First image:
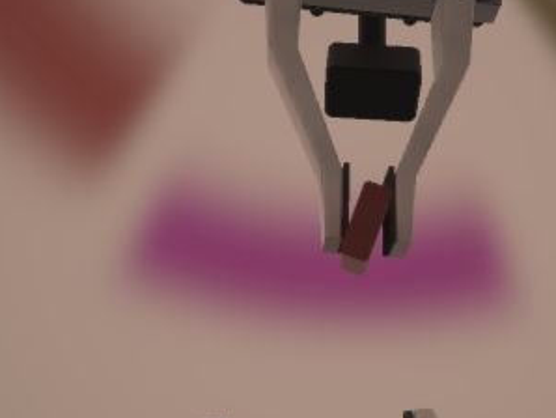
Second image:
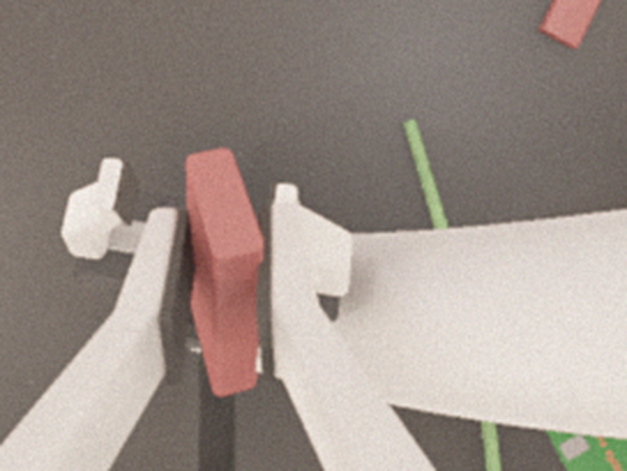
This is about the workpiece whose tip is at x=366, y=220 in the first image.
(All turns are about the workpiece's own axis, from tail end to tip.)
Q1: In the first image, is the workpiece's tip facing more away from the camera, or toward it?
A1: Toward
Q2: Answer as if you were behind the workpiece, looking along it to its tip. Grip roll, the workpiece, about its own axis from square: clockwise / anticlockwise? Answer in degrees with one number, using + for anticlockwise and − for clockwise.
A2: +17
